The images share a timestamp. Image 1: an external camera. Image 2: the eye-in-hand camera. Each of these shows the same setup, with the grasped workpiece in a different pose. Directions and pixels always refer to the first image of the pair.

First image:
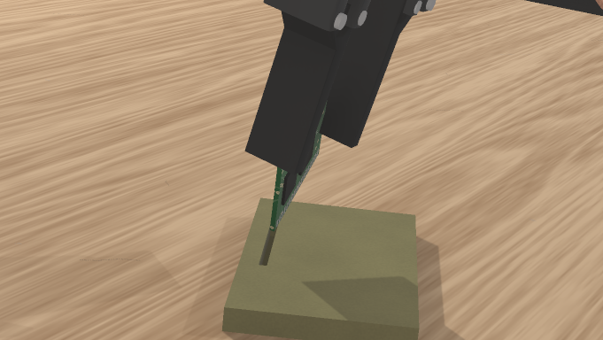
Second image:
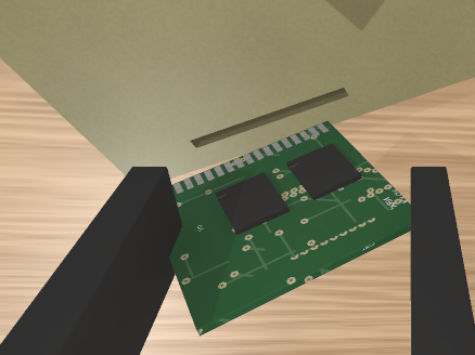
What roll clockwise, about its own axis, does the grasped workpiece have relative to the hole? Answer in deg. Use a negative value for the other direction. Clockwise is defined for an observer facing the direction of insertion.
+15
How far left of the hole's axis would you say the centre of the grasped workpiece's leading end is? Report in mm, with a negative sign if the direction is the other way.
-6.8
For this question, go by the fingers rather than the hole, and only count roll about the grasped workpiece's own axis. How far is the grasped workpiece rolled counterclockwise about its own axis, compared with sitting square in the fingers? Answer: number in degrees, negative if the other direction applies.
+9
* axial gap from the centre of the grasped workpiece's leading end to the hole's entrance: 18.8 mm

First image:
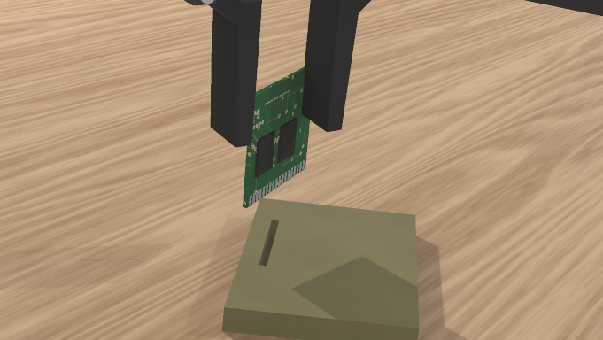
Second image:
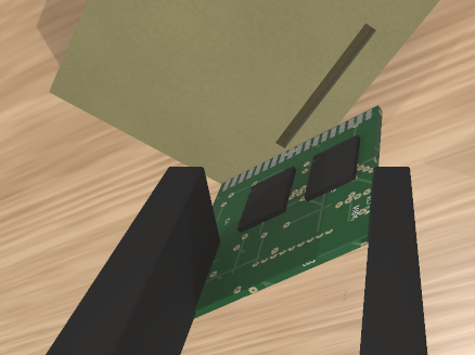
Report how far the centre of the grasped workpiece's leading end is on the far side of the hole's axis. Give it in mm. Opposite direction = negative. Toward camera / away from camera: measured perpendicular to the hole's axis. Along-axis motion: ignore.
+2.9
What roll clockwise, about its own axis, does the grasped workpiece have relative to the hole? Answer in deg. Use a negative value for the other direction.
+25
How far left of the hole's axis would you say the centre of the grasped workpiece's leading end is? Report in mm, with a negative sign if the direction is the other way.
-0.2
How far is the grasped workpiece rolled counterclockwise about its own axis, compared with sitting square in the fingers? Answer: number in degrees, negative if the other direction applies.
+29
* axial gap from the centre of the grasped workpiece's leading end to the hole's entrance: 18.3 mm

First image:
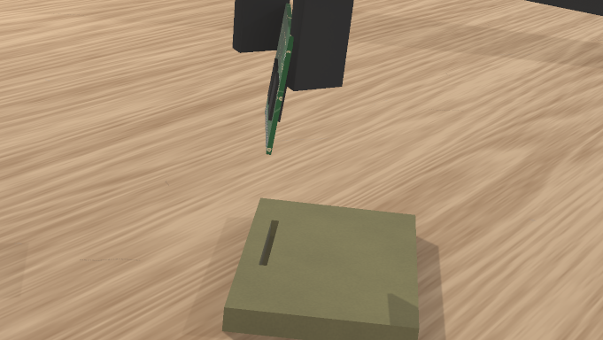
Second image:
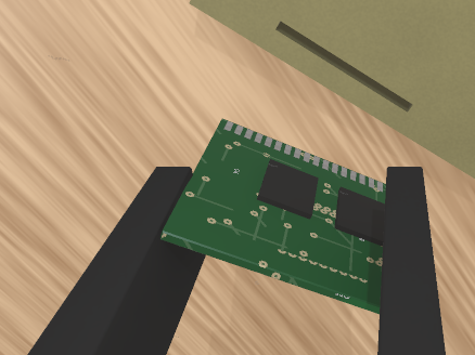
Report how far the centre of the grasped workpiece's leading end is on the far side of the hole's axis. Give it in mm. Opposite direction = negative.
-0.2
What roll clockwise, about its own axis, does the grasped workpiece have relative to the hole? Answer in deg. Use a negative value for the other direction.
-7
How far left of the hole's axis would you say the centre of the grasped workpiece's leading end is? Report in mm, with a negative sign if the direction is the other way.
+3.9
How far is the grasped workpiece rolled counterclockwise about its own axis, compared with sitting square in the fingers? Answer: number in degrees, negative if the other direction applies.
-26
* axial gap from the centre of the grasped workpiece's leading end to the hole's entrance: 38.0 mm

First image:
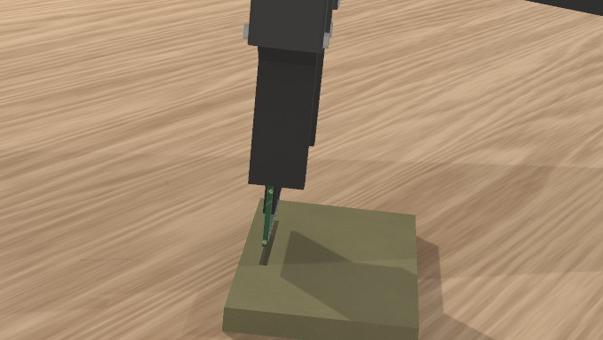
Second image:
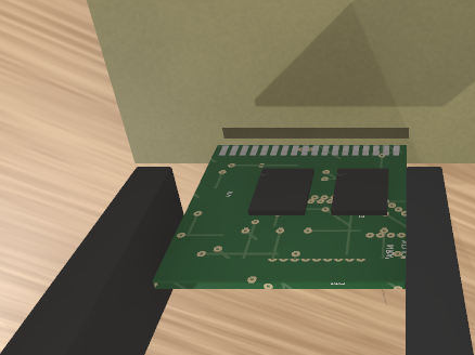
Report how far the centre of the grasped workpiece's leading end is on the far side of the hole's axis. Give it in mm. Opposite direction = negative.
0.0
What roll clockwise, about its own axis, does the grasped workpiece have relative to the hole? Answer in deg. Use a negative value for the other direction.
0
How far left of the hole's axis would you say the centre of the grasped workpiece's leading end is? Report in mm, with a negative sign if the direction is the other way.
0.0
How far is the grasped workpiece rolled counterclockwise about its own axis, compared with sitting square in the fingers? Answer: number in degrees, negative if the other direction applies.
0
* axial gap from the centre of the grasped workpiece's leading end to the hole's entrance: 6.0 mm

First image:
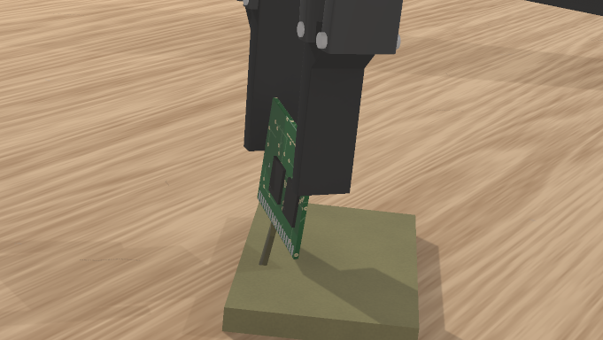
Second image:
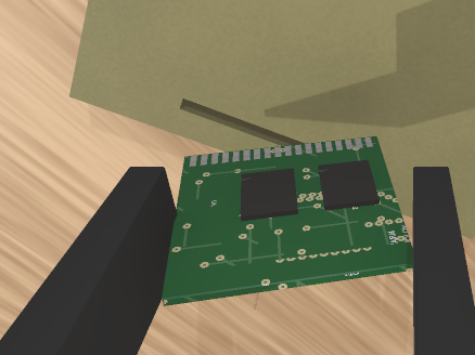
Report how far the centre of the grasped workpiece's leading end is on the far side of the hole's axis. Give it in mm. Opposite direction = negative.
-2.3
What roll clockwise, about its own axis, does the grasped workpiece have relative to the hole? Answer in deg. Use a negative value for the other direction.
-26
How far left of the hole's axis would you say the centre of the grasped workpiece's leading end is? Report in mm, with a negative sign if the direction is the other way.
-2.0
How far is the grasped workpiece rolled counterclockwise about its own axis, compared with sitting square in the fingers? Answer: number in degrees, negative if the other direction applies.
0
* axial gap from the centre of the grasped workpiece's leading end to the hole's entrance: 6.1 mm

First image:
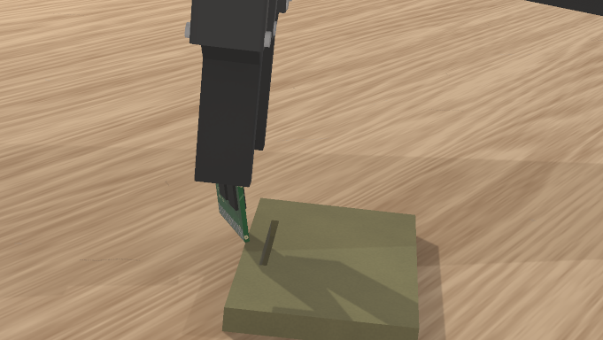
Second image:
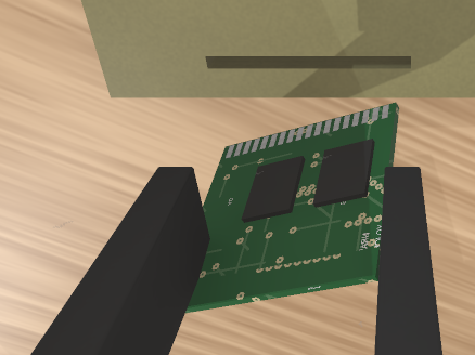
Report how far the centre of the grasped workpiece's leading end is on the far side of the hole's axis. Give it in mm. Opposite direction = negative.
+1.7
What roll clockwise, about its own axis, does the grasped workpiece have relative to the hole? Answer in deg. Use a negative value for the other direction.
-21
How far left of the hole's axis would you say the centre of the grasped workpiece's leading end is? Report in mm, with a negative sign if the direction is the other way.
+12.1
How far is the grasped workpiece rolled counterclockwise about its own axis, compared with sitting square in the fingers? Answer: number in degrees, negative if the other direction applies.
+21
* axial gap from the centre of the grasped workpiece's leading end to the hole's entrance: 3.6 mm
